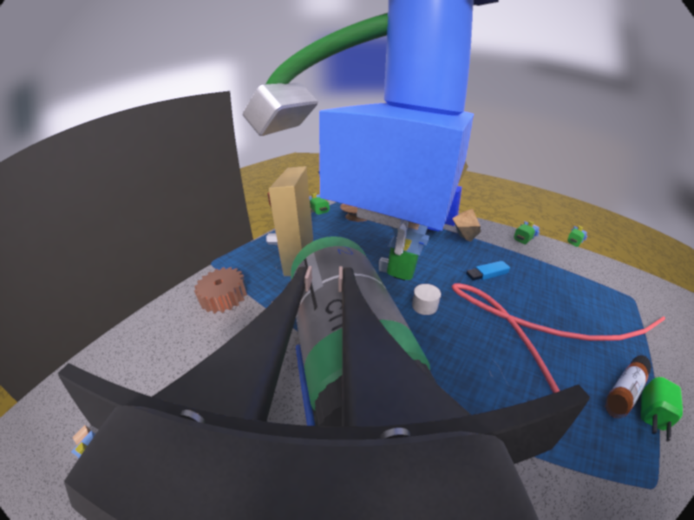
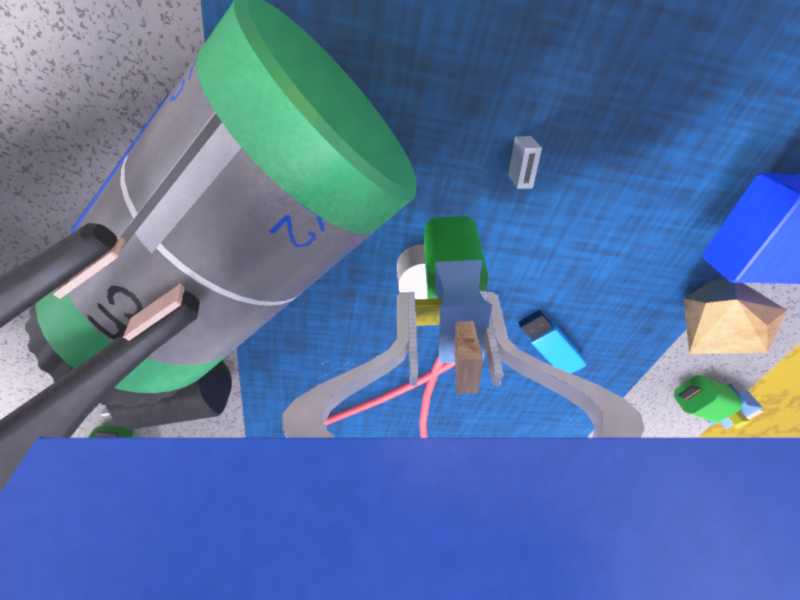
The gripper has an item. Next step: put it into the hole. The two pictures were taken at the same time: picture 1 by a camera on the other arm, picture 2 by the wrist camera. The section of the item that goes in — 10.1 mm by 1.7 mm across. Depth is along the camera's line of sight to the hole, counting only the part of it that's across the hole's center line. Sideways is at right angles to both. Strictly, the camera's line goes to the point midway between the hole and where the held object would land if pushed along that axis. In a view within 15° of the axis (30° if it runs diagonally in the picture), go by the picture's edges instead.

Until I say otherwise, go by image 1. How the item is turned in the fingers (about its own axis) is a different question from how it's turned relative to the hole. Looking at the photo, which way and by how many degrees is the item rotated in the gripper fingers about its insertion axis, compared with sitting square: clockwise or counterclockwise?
counterclockwise, 4°
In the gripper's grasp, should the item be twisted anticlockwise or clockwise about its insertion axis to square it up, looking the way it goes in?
Clockwise
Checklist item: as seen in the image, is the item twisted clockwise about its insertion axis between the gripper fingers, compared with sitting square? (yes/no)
No
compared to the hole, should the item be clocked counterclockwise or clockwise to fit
clockwise
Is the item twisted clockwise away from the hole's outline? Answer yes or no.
No
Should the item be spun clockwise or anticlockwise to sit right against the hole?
clockwise
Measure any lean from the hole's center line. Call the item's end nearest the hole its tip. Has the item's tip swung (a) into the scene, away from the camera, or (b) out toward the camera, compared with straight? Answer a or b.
a
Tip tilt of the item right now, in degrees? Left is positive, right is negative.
+4°
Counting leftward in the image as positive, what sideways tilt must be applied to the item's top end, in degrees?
4°
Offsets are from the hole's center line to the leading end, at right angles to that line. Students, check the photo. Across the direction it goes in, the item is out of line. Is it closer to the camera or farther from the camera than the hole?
Closer
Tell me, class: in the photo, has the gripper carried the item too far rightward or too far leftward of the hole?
It has carried it too far rightward.
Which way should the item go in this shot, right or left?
It should go left.
